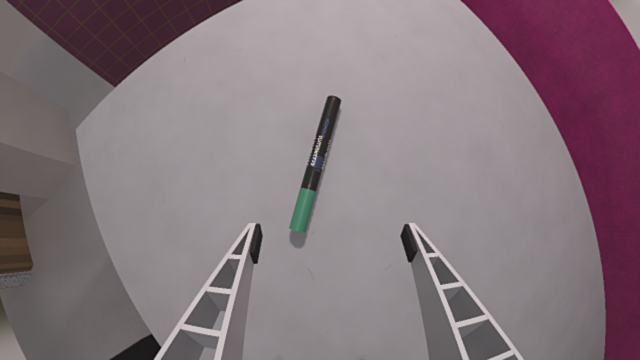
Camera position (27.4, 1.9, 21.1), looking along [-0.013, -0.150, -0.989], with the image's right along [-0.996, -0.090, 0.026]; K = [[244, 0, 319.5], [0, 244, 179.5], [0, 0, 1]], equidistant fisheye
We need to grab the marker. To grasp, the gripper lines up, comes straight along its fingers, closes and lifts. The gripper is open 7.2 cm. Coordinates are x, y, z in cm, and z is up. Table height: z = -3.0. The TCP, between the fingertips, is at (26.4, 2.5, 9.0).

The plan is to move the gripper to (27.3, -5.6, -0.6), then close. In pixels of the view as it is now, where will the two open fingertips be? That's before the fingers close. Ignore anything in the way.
(283, 135) and (359, 136)

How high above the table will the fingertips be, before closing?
2.4 cm

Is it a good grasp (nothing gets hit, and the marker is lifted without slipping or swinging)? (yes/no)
no
